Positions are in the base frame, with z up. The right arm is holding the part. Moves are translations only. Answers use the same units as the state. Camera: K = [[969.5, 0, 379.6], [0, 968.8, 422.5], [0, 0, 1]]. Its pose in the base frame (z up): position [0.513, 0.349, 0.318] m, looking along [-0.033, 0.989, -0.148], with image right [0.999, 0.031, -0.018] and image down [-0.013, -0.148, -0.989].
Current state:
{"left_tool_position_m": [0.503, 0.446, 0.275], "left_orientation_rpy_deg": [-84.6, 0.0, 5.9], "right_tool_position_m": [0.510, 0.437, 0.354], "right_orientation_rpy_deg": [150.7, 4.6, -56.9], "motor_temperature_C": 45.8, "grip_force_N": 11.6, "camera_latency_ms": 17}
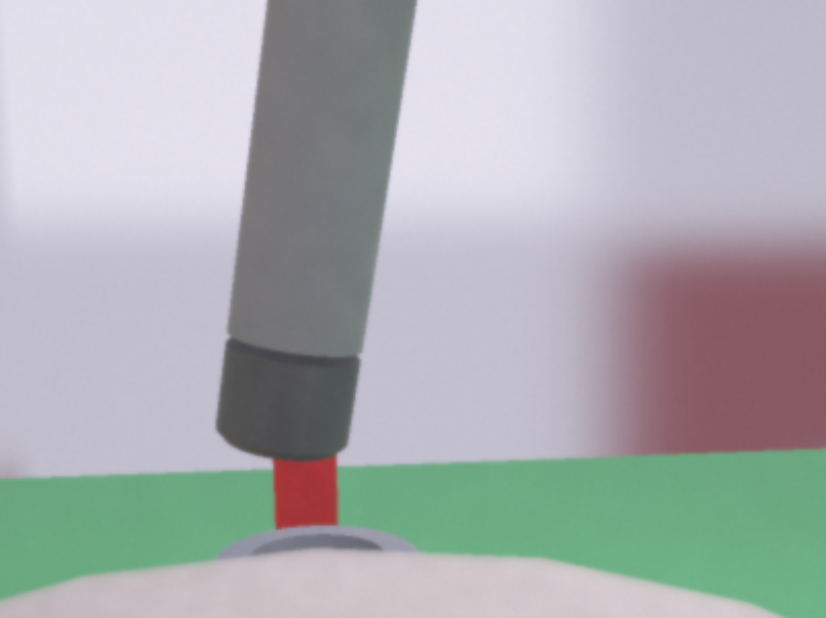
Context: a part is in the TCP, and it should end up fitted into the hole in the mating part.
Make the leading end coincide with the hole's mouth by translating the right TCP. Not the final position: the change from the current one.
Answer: [0.003, 0.002, -0.012]
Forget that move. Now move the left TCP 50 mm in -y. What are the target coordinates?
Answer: [0.503, 0.396, 0.275]
